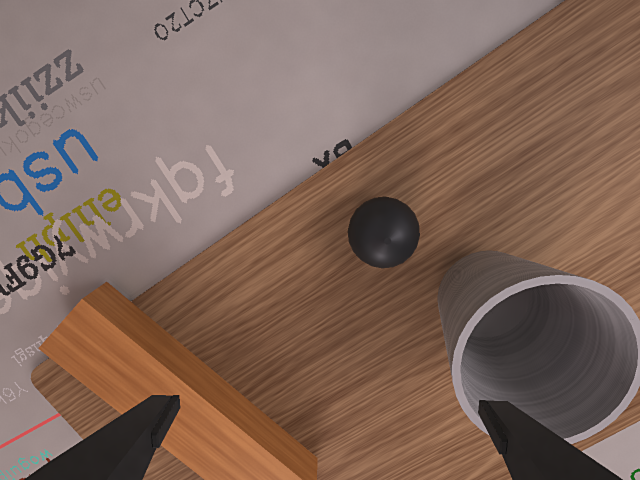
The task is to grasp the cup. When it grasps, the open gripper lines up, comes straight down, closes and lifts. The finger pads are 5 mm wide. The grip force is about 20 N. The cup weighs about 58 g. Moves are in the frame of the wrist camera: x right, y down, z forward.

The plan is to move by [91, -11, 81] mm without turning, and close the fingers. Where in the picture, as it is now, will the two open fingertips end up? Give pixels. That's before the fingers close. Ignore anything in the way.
[409, 323] and [605, 325]

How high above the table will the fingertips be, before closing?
35 mm

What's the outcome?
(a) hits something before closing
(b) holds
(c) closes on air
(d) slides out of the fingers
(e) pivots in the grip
b

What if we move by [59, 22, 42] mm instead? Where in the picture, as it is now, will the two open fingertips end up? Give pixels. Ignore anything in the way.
[350, 418] and [585, 422]

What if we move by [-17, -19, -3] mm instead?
[125, 346] and [429, 350]
